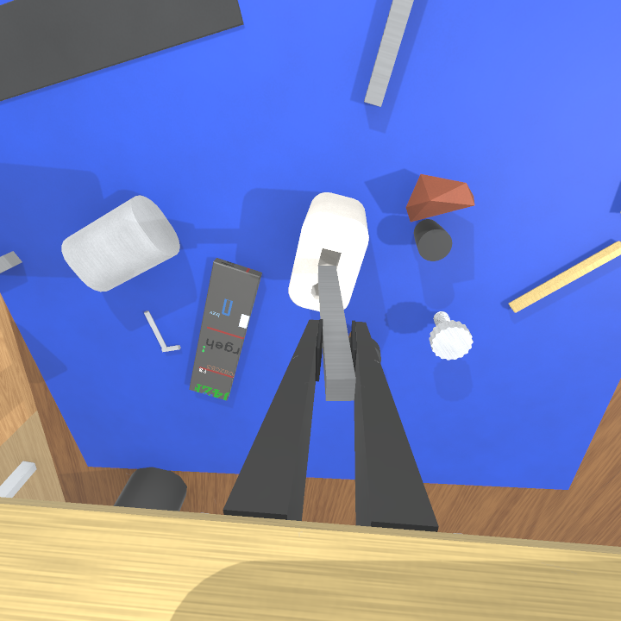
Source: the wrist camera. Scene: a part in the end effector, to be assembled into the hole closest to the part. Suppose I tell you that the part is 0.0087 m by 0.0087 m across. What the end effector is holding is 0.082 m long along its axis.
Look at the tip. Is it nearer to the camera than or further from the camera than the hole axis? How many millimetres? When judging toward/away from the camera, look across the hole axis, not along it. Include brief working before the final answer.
Tip at (326, 273), hole at (329, 259)
Gap along the axis ≈ 9.2 mm
Pushed straight in, it lands at (327, 266)
Its miss has a component of 7.3 px further from the camera
Scale that way ≈ 1.85 px/mm
Offset = 7.3 / 1.85 = 3.9 mm
=> Further, 3.9 mm
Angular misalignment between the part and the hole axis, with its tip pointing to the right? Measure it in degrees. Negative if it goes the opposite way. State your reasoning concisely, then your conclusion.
Tip at (326, 273)
50 mm back along its center line: (333, 330)
If it were straight, that would be at (319, 327)
The difference has a component of 14.1 px to the right
At about 2.68 px/mm, that's 14.1 / 2.68 = 5.3 mm
Its rear end leans asin(5.3 / 50) = 6° that way, so its tip points to the left
=> -6
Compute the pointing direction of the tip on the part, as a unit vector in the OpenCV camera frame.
[-0.02, -0.52, 0.85]
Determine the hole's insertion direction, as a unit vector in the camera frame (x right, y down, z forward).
[0.09, -0.50, 0.86]
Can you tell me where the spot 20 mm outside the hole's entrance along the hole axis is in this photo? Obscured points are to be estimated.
(327, 275)
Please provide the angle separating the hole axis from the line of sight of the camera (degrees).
21°
